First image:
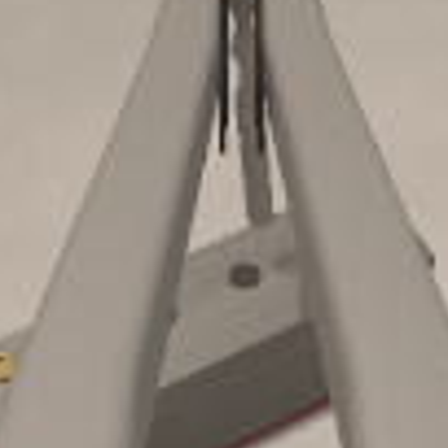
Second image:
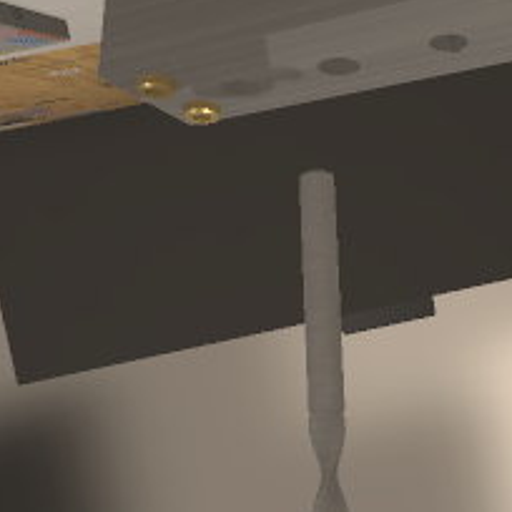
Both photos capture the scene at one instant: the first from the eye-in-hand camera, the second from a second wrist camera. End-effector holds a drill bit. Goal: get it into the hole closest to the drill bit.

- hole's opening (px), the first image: (244, 276)
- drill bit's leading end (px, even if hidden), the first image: (260, 218)
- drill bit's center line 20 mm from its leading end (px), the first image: (252, 137)
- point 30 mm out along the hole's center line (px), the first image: (243, 161)
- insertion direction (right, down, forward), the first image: [0.02, 0.66, 0.75]
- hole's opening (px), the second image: (338, 66)
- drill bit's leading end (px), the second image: (316, 174)
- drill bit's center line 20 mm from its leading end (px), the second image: (323, 342)
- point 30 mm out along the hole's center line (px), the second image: (336, 311)
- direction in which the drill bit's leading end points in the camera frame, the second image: [-0.04, -0.95, 0.32]
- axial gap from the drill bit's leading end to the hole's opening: 13.1 mm
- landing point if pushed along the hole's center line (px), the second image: (318, 73)
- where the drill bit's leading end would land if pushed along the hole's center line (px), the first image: (260, 265)
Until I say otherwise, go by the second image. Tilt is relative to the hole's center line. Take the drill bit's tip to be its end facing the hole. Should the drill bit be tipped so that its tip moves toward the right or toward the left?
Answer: Its tip should move toward the right.
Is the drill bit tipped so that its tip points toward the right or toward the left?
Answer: Its tip points toward the left.
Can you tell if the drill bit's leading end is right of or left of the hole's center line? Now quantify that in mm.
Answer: 2.5 mm left
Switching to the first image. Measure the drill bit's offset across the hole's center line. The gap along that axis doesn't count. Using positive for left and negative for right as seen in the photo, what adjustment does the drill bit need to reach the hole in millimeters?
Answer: +2.5 mm
